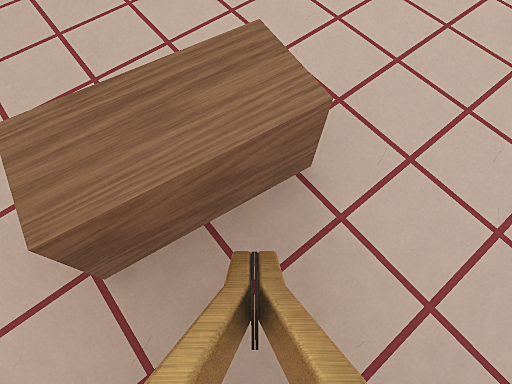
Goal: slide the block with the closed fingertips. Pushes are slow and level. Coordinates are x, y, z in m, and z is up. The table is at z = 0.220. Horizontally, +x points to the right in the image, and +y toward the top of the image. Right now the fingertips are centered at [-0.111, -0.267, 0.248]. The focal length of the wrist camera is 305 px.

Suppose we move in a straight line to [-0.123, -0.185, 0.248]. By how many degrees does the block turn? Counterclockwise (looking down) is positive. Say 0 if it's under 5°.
36

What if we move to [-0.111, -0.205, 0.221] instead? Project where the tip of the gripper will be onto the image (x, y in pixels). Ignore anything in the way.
[254, 169]

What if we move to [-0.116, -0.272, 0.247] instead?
[244, 284]

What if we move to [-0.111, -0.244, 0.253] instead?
[254, 211]

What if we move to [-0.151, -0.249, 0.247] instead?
[162, 227]

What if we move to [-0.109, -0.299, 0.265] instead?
[261, 366]
